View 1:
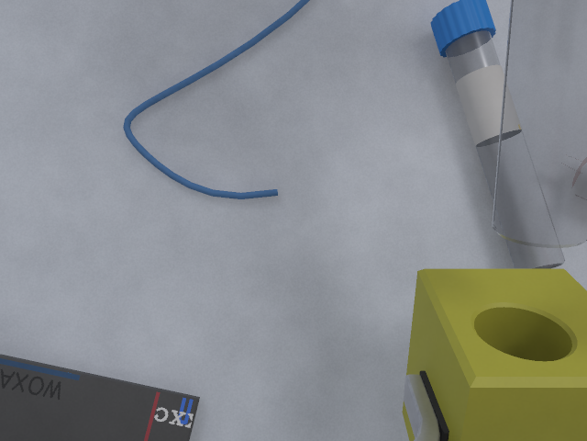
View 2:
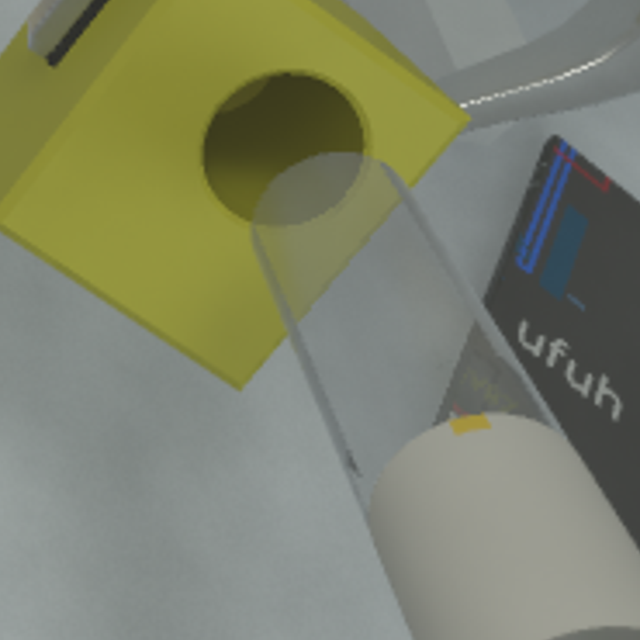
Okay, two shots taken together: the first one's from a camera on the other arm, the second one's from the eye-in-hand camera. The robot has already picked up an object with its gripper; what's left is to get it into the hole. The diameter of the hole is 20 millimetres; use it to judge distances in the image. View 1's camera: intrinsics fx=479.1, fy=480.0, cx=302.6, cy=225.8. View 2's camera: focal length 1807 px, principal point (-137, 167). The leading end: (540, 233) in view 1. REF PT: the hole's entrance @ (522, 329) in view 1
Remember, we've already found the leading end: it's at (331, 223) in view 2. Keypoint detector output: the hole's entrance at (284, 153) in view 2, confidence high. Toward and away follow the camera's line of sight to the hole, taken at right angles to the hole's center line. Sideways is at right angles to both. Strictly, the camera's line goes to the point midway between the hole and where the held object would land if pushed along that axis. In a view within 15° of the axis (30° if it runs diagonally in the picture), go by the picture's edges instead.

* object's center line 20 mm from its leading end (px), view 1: (551, 133)
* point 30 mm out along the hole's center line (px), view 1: (550, 201)
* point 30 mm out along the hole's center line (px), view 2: (346, 241)
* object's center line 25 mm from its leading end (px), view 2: (389, 334)
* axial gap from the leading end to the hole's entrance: 23.0 mm
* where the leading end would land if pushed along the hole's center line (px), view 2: (285, 157)
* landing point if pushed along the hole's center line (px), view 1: (519, 328)
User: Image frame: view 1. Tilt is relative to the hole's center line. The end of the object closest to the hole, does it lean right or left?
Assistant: It leans right.
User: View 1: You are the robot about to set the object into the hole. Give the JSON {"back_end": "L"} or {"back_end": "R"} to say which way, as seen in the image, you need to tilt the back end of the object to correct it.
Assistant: {"back_end": "R"}
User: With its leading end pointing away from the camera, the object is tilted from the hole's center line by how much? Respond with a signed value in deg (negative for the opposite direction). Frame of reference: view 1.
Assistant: -3
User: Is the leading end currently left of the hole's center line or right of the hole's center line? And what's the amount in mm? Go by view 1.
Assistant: 0.6 mm left
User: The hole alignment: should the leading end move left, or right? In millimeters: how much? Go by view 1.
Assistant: 0.6 mm right
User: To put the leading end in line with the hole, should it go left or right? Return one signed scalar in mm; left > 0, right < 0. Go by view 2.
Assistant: 0.1
